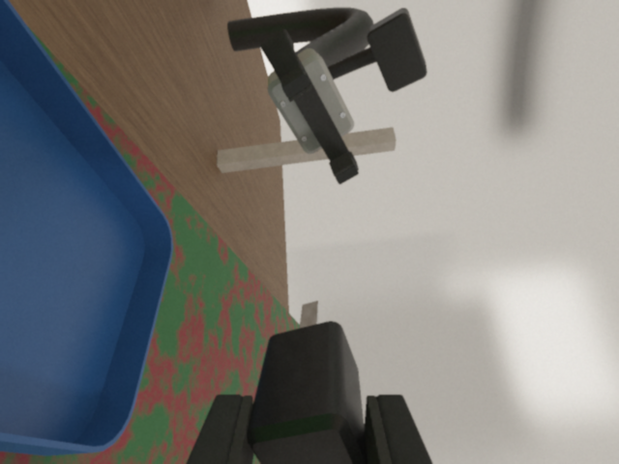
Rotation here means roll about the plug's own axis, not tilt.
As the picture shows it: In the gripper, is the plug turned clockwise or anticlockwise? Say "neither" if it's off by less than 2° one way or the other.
Anticlockwise
